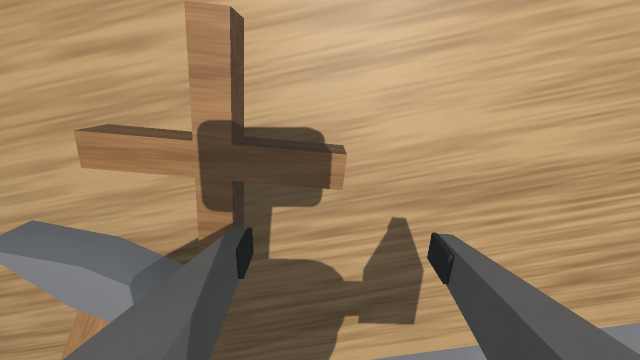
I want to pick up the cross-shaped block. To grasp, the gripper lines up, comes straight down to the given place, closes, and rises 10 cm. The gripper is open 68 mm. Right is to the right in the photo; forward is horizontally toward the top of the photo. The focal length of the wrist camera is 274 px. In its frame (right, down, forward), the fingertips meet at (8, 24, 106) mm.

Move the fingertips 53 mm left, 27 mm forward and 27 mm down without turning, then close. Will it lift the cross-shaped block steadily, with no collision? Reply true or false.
false
